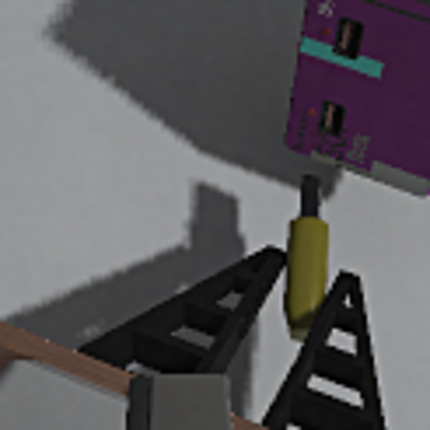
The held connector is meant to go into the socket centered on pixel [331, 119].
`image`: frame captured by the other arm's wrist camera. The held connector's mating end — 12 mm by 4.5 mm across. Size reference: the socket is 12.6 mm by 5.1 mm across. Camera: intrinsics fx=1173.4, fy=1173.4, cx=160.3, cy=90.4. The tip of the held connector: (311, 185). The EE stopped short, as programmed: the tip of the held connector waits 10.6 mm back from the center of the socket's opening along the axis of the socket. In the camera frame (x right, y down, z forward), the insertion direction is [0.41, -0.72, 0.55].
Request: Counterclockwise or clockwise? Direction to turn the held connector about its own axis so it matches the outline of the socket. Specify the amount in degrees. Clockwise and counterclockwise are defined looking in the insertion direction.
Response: Hard to tell from this view: probably between 14° clockwise and 16° counterclockwise. A closer look or another angle would help.

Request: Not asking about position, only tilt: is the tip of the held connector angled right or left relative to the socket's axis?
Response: left

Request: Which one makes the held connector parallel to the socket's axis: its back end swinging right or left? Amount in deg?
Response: left, 18°

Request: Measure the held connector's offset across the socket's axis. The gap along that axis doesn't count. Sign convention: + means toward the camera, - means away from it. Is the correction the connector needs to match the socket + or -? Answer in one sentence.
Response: The correction is +.

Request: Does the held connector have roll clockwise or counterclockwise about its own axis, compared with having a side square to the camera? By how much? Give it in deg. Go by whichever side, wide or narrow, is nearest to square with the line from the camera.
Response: Can't tell exactly from this view: probably between 15° clockwise and 15° counterclockwise. I'd look again from closer, or from another side.

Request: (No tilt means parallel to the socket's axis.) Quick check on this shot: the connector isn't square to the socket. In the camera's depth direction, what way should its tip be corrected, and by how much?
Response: Away from the camera, 6°

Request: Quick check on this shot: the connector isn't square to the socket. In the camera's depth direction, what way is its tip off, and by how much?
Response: Toward the camera, 6°

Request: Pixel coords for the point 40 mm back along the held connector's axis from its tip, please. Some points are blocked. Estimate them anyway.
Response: (303, 333)

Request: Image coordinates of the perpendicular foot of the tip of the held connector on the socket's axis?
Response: (317, 150)

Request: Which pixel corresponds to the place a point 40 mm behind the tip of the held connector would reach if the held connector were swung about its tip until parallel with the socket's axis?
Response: (255, 312)

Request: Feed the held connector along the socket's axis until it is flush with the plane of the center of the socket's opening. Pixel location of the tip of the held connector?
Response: (325, 154)
